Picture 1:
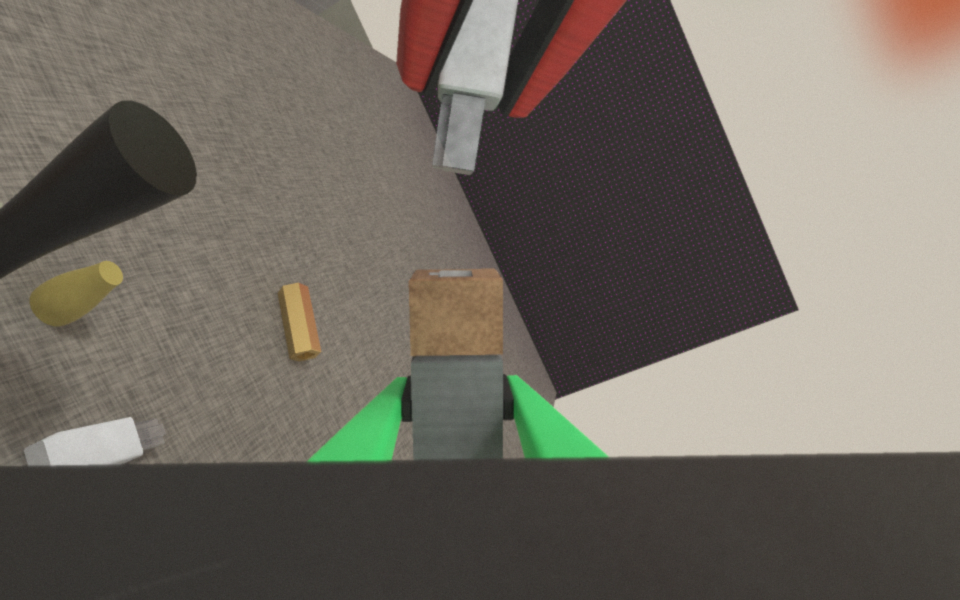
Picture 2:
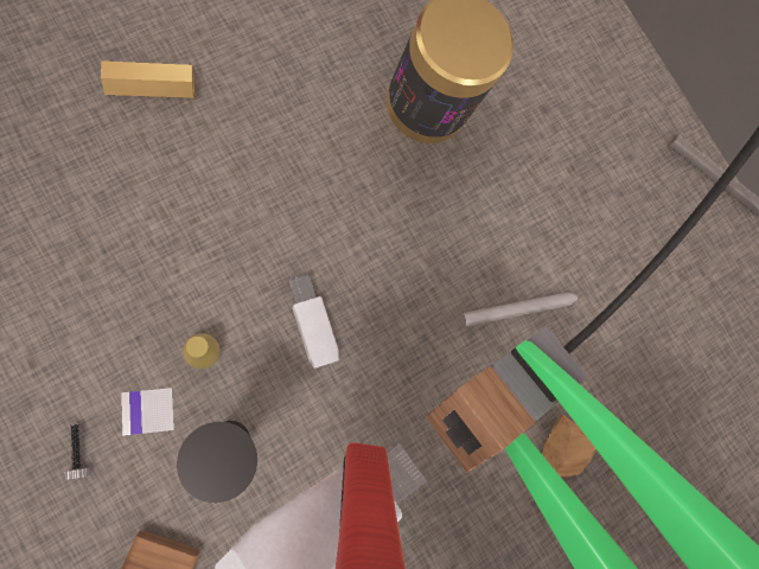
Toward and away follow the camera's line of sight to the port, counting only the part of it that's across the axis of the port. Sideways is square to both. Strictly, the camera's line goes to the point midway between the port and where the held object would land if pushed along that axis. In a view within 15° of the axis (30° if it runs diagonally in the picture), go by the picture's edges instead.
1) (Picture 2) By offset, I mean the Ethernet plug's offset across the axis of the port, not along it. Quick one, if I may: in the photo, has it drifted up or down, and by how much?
Up, 1.6 mm
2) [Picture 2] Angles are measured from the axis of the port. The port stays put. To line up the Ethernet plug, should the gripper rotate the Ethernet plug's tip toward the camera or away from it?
Rotate the tip 10° toward the camera.
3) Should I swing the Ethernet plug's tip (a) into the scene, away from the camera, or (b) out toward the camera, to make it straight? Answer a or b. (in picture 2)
b
